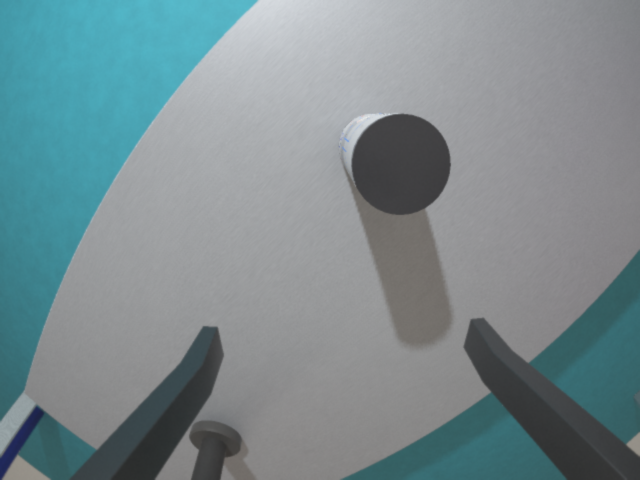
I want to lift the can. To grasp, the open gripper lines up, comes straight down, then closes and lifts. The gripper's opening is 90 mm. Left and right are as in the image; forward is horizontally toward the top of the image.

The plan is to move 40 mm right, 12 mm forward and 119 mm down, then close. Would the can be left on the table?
Yes

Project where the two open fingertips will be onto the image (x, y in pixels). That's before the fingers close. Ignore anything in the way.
(324, 212) and (452, 211)
